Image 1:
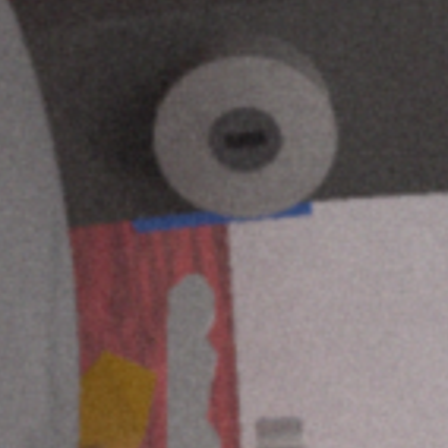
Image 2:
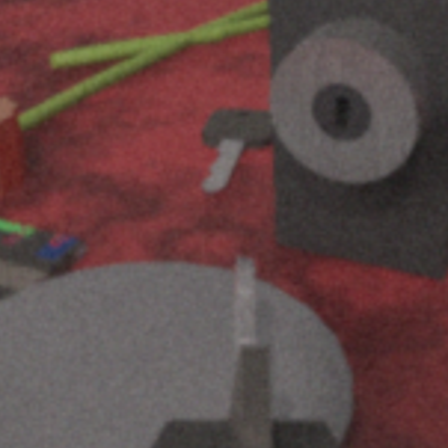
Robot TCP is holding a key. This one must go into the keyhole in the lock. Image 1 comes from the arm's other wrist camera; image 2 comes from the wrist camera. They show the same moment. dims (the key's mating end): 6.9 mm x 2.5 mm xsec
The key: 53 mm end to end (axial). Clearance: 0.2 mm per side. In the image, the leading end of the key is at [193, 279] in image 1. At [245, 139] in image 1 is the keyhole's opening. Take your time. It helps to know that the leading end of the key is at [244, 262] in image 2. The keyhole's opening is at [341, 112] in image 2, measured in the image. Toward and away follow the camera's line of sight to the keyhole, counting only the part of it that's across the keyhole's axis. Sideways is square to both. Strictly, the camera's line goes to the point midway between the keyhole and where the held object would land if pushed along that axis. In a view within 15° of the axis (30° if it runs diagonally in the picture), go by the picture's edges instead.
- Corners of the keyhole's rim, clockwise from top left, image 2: [334, 95], [348, 97], [347, 129], [334, 127]
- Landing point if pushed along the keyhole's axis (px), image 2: [339, 146]
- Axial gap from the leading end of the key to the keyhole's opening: 46.7 mm
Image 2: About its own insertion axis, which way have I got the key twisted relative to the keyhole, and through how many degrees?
Clockwise, through 10 degrees.
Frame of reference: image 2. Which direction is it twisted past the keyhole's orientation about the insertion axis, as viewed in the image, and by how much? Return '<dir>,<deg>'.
clockwise,10
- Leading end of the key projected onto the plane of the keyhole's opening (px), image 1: [200, 143]
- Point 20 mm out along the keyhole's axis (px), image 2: [304, 154]
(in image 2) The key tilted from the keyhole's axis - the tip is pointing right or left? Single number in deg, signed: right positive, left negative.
-22
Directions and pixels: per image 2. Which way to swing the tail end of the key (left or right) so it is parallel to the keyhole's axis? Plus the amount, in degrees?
22 deg left
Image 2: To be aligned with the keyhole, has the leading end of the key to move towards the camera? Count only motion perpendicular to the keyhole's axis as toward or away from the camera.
Yes
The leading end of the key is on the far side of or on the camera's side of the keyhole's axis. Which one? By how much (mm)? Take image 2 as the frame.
6.5 mm to the far side
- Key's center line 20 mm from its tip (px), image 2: [245, 338]
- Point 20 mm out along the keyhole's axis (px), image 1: [247, 189]
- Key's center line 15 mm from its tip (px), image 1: [193, 375]
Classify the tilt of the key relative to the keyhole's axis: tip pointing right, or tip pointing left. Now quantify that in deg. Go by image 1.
1 deg left
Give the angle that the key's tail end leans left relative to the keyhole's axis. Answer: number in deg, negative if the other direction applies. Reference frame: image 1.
-1
